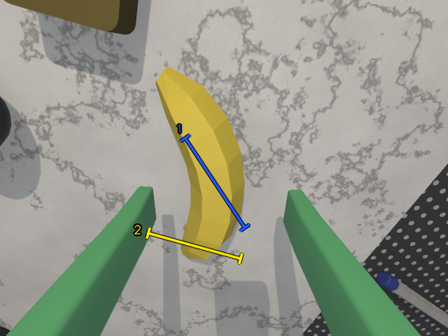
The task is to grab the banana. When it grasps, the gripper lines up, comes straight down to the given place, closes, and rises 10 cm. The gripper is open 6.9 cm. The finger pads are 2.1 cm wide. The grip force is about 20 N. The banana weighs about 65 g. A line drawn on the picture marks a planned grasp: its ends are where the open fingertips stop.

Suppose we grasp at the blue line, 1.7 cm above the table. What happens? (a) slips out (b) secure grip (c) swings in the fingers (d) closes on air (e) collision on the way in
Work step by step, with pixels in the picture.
Open fingertips: (185, 138) and (244, 227)
Way in: a finger hits the banana at (186, 141).
Answer: e
